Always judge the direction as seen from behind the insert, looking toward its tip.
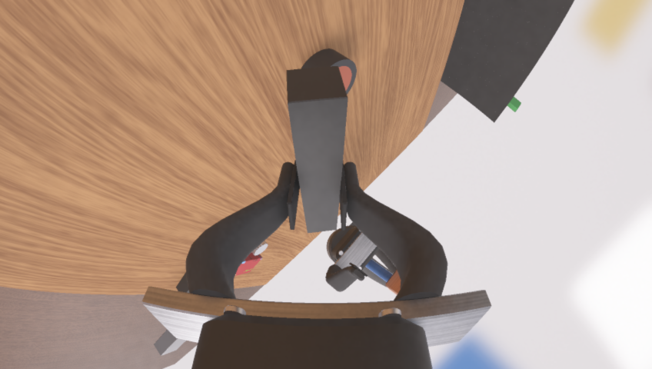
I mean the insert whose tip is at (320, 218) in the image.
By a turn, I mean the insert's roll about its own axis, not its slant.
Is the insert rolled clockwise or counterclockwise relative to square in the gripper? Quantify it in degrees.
7° counterclockwise
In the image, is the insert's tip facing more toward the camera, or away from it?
Away
